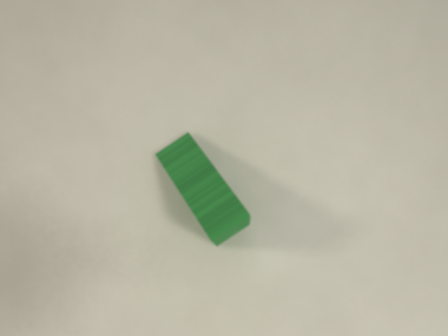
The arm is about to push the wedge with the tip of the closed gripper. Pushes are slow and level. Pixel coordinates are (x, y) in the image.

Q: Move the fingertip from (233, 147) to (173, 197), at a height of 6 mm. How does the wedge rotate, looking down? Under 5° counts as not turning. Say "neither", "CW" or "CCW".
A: CCW
